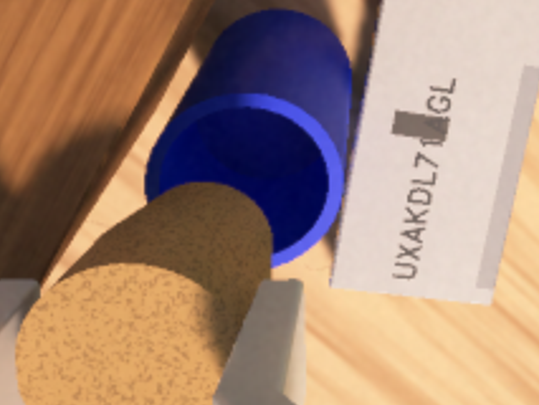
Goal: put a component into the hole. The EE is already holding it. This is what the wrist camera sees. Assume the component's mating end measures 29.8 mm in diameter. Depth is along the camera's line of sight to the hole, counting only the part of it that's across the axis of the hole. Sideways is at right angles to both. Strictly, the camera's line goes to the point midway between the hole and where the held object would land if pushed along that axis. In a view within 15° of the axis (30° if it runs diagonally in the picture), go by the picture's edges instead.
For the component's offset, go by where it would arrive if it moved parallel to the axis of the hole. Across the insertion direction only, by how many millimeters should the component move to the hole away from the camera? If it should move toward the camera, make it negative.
-8.1 mm
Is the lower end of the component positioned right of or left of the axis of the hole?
Left
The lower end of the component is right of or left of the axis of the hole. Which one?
Left
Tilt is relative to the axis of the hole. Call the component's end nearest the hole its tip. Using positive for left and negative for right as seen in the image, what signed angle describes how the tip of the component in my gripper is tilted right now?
-6°
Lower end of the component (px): (205, 243)
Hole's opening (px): (245, 184)
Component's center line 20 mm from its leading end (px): (170, 304)
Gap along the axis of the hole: 9.4 mm
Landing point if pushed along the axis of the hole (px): (214, 218)
